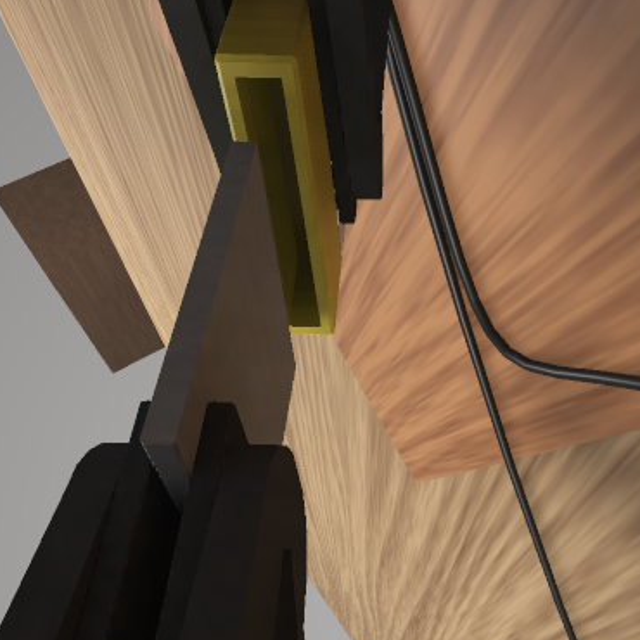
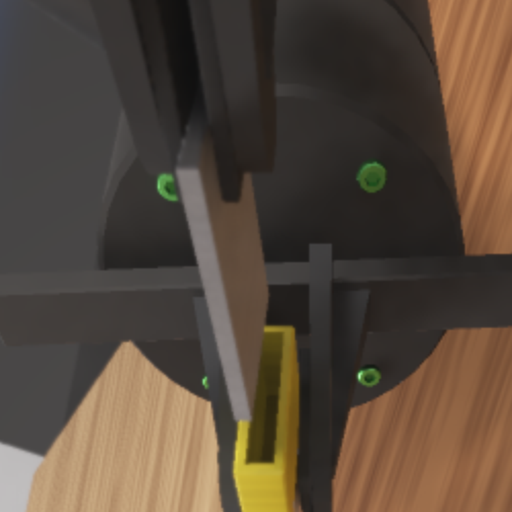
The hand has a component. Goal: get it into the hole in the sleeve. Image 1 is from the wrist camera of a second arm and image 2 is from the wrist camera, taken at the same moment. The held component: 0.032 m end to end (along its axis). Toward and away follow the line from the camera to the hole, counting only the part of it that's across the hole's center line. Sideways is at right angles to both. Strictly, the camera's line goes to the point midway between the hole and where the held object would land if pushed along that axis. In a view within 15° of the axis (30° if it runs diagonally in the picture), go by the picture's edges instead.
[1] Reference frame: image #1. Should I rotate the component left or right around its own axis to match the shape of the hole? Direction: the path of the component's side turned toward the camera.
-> Left
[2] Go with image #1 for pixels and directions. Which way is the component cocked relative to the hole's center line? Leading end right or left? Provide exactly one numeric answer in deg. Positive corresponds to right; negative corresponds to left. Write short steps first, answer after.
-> Leading end at [269, 271]
10 mm back along its center line: [253, 342]
If it were straight, that would be at [256, 342]
The difference has a component of 2.8 px left
At about 11.55 px/mm, that's 2.8 / 11.55 = 0.2 mm
Its rear end leans asin(0.2 / 10) = 1° that way, so its leading end points right
Final answer: 1
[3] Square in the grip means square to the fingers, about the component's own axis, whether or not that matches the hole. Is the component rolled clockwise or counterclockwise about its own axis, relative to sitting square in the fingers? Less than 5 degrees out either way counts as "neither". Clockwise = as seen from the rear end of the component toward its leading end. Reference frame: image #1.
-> neither
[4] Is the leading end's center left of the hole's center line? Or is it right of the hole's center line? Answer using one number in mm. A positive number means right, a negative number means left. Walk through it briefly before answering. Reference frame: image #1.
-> Leading end at [269, 271], hole at [285, 223]
Gap along the axis ≈ 7.2 mm
Pushed straight in, it lands at [277, 226]
Its miss has a component of 7.3 px left
Scale that way ≈ 10.23 px/mm
Offset = 7.3 / 10.23 = 0.7 mm
Final answer: -0.7
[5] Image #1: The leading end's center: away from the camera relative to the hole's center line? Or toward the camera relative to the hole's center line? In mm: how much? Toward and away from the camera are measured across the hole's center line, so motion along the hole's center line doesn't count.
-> Away, 0.6 mm
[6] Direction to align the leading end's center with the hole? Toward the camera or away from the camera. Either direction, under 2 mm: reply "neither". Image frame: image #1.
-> neither
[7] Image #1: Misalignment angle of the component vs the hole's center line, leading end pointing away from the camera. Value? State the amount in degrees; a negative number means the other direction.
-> -1
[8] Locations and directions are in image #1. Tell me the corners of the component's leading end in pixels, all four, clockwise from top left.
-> [231, 139], [257, 141], [296, 365], [278, 364]
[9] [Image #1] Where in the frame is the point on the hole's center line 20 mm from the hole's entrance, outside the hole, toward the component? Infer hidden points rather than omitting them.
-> [261, 362]
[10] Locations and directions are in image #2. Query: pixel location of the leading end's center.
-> [253, 355]
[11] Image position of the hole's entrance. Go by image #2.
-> [265, 394]
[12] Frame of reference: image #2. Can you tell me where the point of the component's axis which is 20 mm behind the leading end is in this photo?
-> [226, 212]
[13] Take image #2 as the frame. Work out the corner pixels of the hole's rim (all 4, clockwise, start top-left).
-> [257, 331], [284, 331], [274, 464], [244, 464]
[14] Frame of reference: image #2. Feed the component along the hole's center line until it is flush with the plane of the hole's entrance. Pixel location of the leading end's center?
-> [259, 395]
